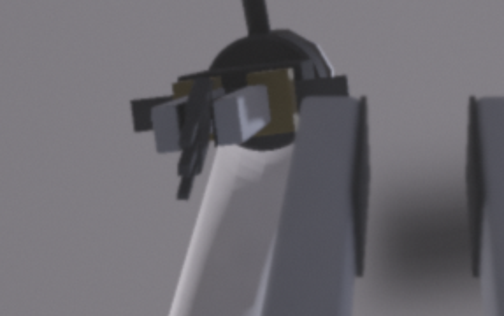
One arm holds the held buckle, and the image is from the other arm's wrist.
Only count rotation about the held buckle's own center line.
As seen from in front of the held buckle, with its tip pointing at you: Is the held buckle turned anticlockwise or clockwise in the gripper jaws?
Clockwise
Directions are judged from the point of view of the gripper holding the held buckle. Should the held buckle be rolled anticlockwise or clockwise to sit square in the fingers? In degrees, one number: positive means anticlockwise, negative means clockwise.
-14
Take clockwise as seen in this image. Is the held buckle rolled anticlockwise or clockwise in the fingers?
Clockwise
